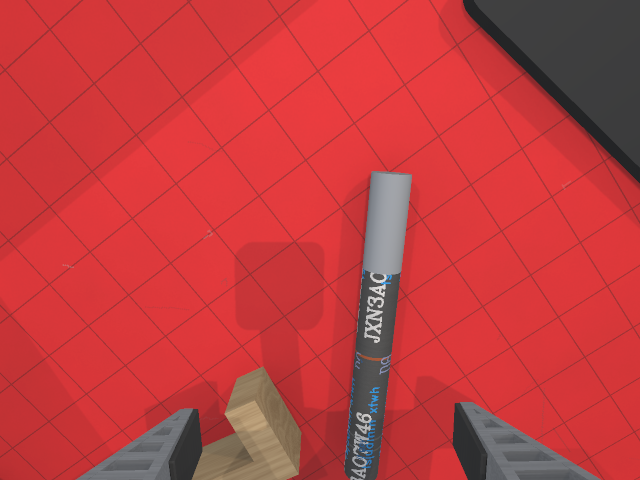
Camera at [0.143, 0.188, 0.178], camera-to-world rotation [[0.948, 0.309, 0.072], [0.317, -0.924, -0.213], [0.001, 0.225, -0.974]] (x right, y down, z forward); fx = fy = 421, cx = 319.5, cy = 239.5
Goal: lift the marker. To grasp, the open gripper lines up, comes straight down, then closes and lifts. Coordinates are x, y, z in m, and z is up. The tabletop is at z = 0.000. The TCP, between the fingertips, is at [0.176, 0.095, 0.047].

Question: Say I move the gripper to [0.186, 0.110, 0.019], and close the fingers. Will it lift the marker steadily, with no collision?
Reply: No

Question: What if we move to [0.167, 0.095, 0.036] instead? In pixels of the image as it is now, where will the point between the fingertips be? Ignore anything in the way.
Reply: [303, 401]
